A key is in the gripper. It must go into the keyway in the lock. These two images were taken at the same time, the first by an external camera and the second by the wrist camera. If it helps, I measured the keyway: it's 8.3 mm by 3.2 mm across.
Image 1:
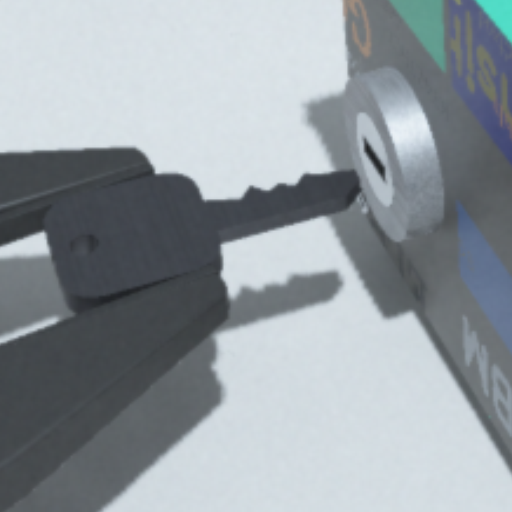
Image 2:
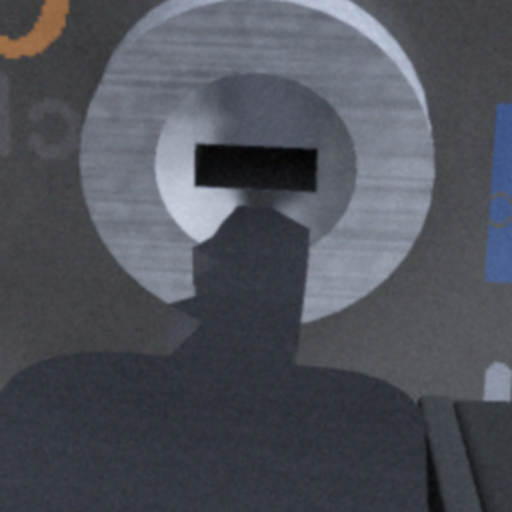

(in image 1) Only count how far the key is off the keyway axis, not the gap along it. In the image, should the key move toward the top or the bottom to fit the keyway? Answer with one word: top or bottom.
top
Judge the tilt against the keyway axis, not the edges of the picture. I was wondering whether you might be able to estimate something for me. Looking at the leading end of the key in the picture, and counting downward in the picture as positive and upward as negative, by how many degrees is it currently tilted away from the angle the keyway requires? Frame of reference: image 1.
+1.9°
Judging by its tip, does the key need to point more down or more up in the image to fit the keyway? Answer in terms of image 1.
up
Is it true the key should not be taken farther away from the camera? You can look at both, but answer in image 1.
Yes
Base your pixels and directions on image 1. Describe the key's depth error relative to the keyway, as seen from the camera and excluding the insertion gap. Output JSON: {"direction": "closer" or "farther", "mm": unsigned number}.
{"direction": "farther", "mm": 1.8}
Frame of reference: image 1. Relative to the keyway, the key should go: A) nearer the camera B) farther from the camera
A
